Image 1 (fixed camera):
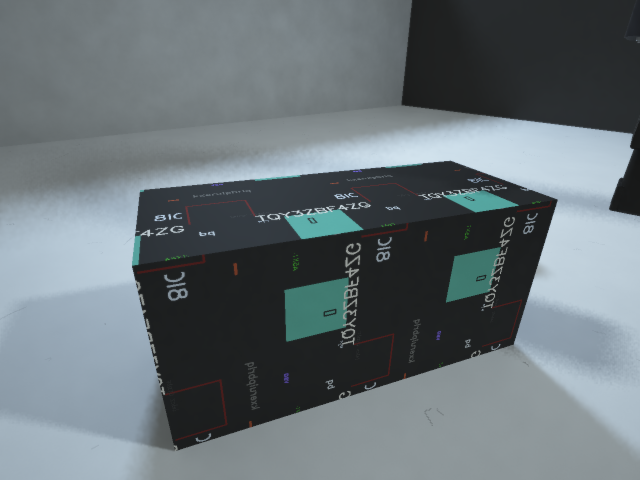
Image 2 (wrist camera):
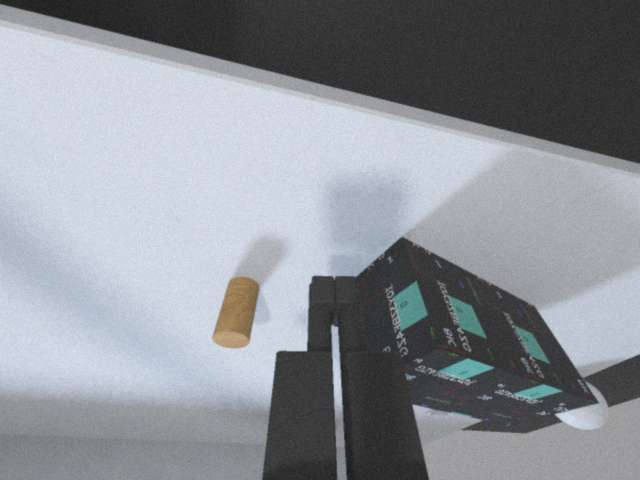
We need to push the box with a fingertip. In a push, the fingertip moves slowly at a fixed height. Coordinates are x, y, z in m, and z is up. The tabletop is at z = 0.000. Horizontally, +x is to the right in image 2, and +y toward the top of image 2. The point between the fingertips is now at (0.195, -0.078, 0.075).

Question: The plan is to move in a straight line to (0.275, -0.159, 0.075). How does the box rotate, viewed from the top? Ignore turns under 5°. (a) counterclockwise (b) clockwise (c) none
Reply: c

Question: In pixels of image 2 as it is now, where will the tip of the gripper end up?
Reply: (442, 357)

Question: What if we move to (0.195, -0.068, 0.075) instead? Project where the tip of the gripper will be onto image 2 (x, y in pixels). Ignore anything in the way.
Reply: (333, 276)

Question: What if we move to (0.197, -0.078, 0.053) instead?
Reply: (334, 257)

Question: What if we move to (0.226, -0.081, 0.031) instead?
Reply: (378, 233)

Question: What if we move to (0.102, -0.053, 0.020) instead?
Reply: (168, 184)
